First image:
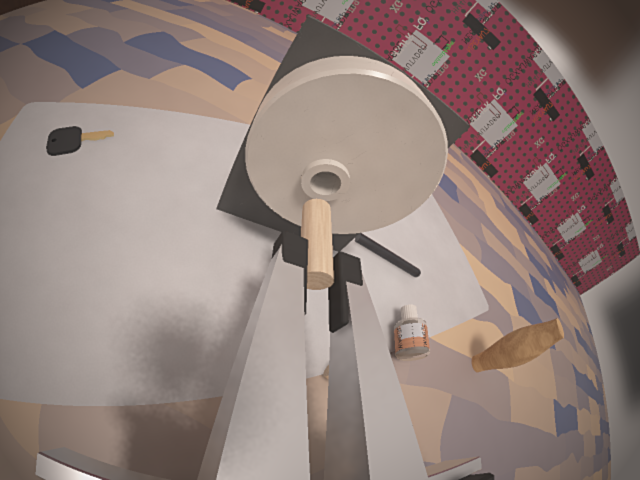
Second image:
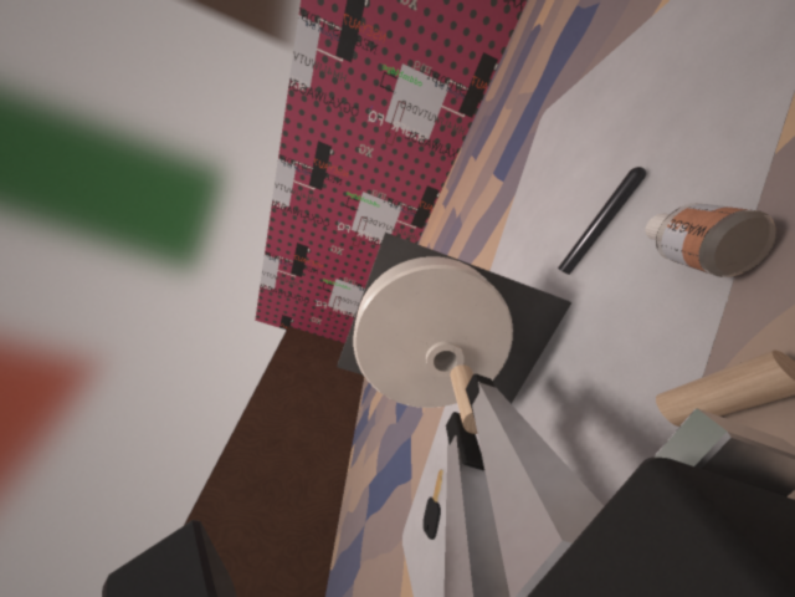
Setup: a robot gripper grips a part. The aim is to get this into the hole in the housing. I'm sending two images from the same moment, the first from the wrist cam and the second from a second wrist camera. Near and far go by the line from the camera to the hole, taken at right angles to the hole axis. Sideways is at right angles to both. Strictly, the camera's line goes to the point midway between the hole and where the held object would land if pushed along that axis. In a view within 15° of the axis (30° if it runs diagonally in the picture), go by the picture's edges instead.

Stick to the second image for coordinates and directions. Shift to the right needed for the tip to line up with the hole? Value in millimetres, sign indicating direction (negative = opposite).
-5.9

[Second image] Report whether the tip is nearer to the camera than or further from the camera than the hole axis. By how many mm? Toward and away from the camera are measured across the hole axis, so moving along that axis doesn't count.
5.4 mm further

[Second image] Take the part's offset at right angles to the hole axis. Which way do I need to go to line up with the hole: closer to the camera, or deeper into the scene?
Closer to the camera.

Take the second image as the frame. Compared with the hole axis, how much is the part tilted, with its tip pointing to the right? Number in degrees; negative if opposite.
2.7

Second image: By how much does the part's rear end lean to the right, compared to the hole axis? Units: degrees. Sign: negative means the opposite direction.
-2.7
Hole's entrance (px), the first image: (325, 183)
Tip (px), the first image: (316, 209)
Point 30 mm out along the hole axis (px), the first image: (326, 236)
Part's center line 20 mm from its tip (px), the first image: (316, 244)
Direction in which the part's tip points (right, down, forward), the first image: [0.00, -0.76, 0.65]
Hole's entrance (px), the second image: (445, 361)
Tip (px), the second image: (461, 374)
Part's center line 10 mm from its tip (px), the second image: (465, 385)
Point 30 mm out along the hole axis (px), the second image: (456, 394)
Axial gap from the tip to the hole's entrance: 9.5 mm
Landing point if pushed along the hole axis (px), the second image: (457, 365)
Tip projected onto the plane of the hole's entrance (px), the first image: (316, 194)
